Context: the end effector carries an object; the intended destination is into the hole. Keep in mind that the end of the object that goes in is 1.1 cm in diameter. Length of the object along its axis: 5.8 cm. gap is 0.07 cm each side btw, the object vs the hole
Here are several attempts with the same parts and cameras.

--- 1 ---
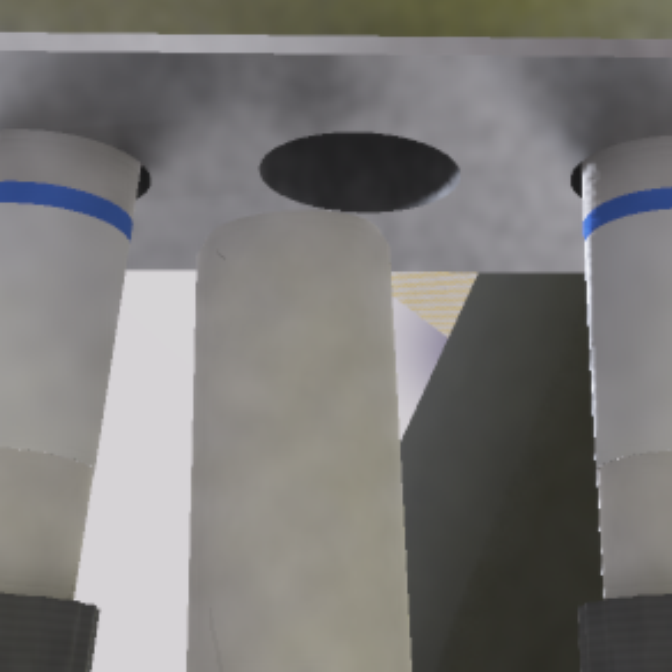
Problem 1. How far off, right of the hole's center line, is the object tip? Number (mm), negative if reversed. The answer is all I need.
-3.7
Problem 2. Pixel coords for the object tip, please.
x=294, y=238
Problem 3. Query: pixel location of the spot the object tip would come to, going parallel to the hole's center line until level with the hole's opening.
x=300, y=155
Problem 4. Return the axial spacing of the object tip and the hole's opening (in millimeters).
5.2

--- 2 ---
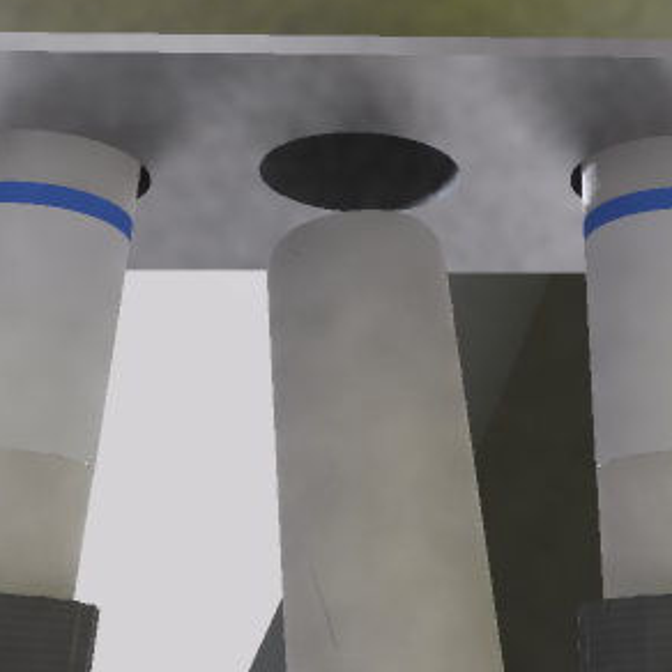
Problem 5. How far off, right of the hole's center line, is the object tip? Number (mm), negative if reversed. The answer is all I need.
-0.1
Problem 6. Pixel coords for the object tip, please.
x=354, y=246
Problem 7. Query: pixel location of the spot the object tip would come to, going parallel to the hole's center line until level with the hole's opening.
x=357, y=192
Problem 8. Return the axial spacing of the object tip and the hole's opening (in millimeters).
3.6

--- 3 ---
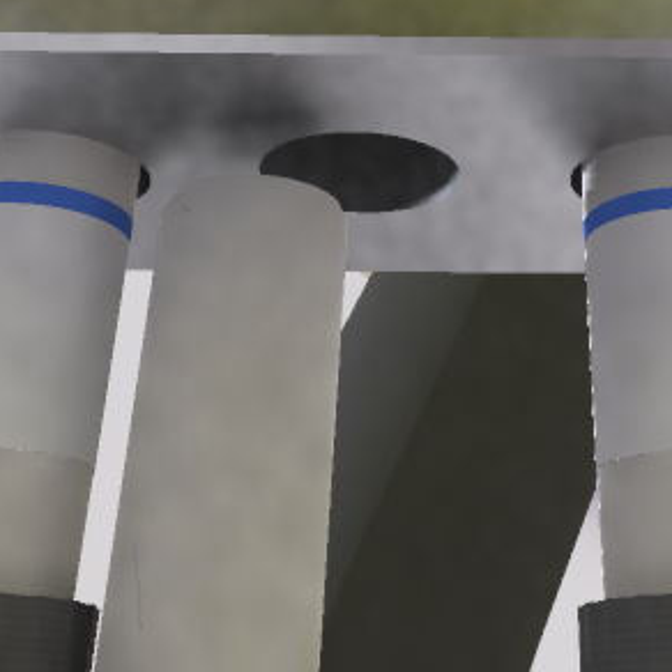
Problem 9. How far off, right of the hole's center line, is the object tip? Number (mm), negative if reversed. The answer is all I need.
-6.1
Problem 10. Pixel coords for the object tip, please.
x=257, y=205
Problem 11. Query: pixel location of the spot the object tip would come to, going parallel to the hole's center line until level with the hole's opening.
x=261, y=165
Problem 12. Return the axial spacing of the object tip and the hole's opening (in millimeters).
2.6

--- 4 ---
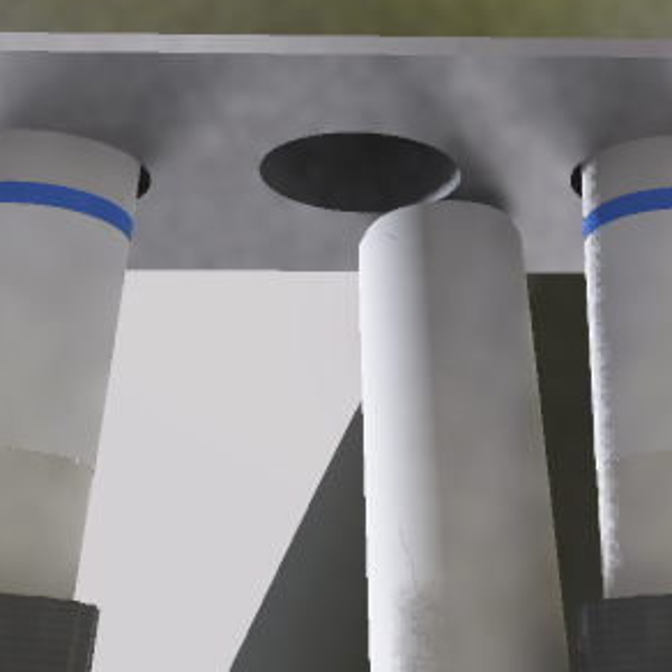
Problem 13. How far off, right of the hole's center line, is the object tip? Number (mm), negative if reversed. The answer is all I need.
5.2
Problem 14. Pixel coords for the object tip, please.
x=439, y=233
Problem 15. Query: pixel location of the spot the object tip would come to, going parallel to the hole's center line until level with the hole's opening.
x=439, y=223
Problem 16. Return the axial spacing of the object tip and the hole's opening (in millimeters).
0.6

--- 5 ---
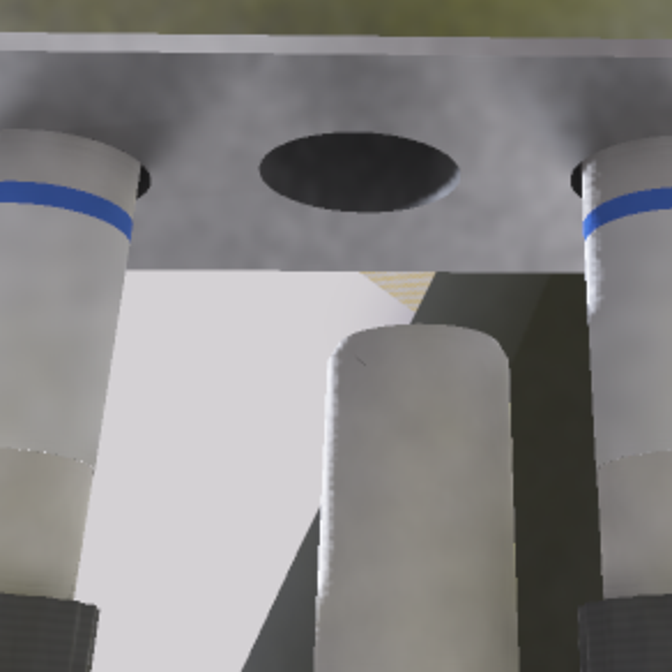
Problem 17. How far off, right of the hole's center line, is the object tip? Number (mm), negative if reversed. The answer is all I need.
4.0
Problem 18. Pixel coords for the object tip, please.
x=418, y=348
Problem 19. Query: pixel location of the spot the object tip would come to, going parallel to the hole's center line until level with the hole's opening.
x=421, y=201
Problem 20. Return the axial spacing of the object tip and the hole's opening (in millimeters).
9.5
